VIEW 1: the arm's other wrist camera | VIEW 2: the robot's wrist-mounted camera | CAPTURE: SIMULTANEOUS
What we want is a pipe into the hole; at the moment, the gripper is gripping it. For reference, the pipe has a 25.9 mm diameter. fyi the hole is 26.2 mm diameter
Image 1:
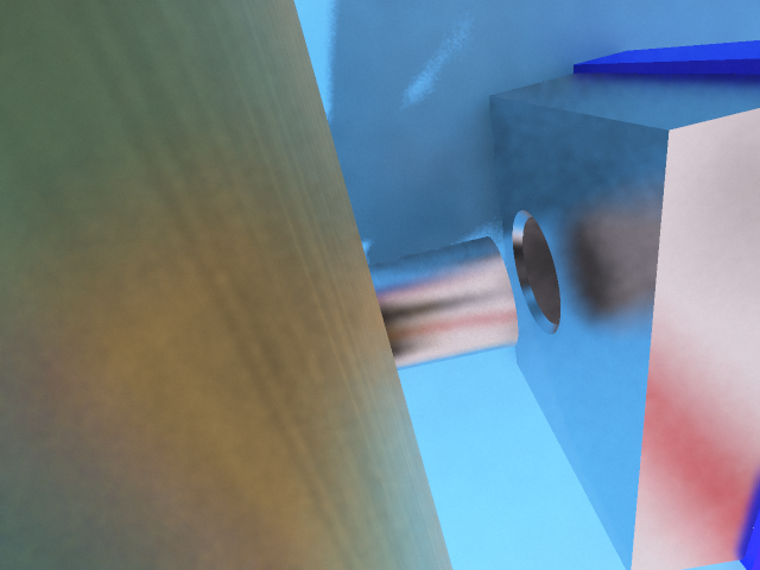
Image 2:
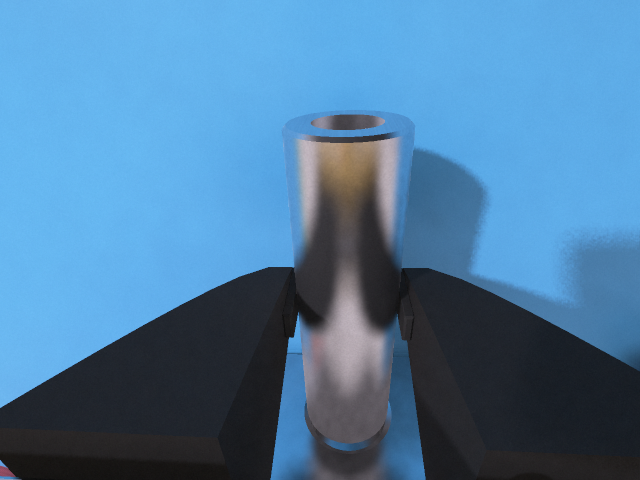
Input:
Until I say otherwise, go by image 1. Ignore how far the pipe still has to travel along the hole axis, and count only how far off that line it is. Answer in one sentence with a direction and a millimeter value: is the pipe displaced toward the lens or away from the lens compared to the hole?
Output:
It is displaced 3.6 mm toward the lens.
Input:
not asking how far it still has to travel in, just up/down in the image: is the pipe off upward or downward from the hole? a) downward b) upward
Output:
a
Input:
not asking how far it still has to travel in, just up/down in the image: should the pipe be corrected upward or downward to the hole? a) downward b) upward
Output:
b
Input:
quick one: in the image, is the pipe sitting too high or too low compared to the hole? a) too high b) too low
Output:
b
